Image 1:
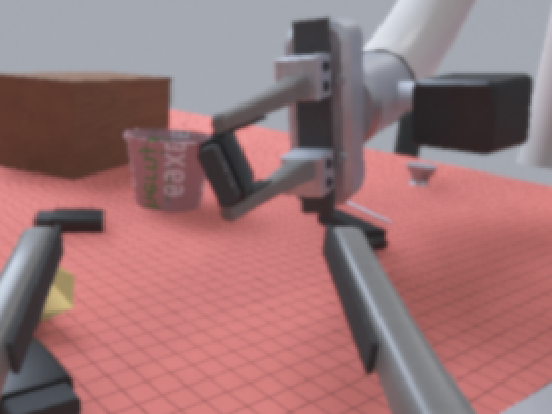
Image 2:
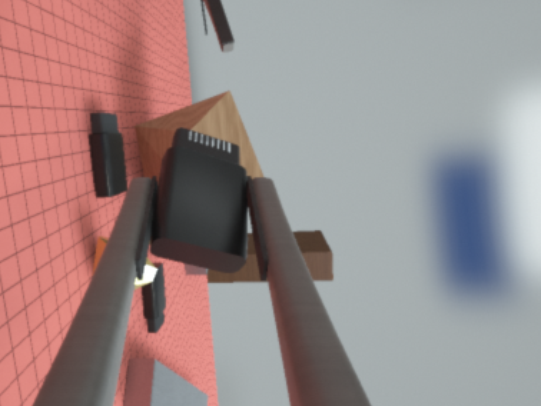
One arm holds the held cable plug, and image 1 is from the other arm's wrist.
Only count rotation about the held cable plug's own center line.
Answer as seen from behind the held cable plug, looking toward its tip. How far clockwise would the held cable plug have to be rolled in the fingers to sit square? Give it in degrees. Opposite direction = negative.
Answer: -20.6
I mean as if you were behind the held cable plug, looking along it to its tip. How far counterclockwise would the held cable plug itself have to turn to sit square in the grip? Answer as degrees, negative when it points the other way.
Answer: 20.6
